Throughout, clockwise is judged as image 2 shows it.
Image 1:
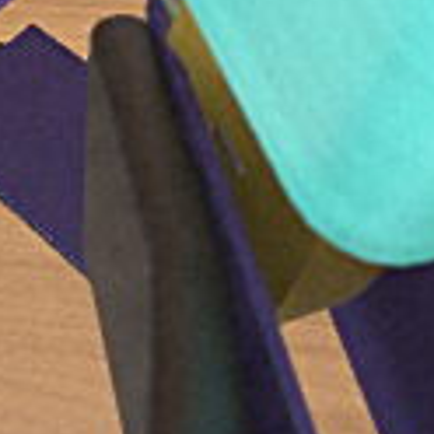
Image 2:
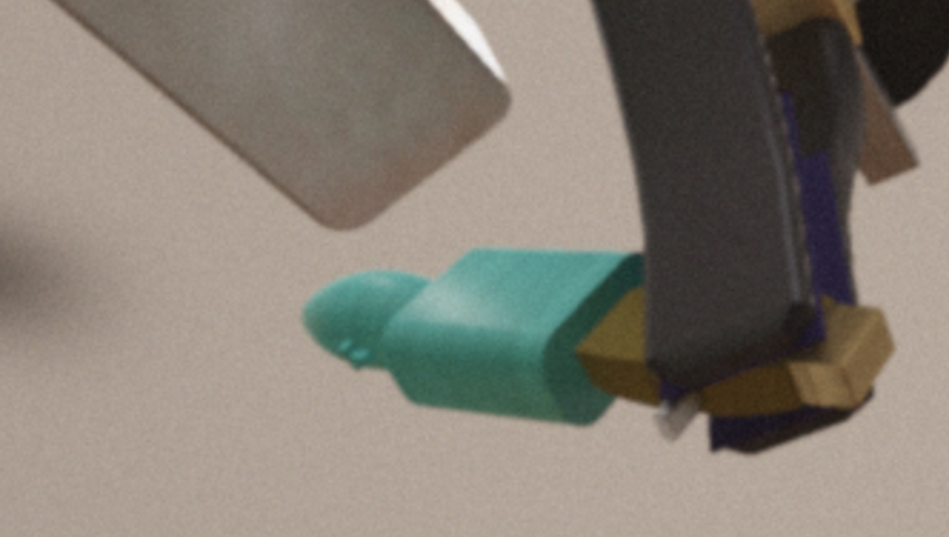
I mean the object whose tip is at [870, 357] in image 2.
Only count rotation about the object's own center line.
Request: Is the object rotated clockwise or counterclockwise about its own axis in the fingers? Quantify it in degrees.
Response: 17° clockwise
